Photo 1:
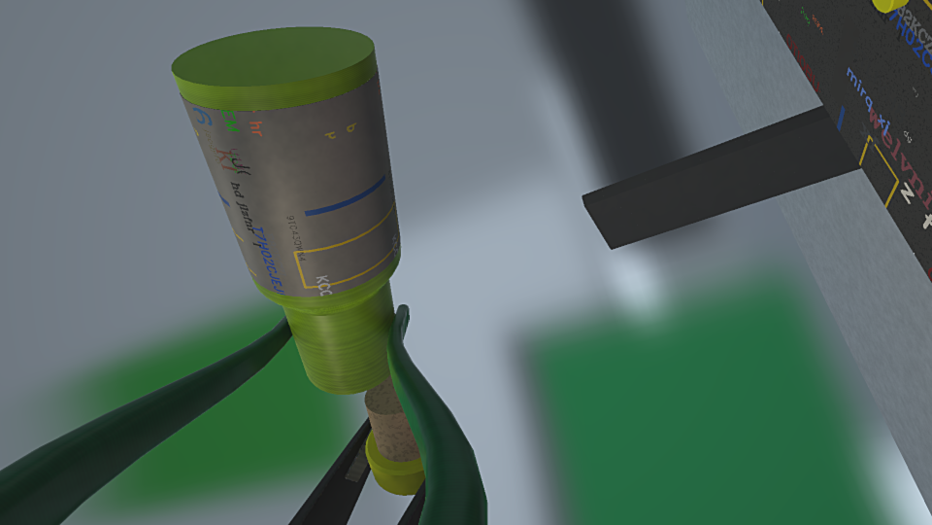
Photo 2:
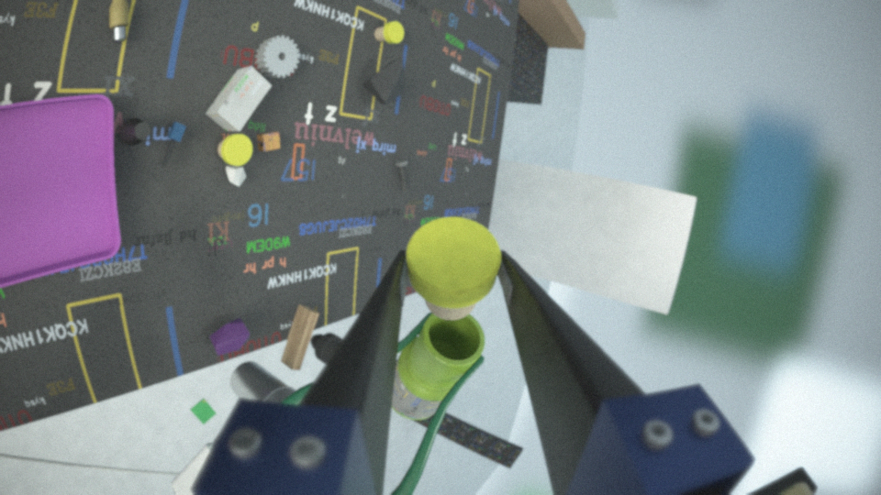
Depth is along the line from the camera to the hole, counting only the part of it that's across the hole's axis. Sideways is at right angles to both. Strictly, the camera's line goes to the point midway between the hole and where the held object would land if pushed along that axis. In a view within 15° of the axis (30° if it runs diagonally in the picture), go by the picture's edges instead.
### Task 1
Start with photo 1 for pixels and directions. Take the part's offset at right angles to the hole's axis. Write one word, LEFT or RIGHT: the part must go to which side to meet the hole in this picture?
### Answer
LEFT
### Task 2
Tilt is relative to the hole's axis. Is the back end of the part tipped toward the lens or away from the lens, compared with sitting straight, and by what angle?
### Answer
Toward the lens, 14°
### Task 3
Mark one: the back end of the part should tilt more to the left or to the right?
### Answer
left
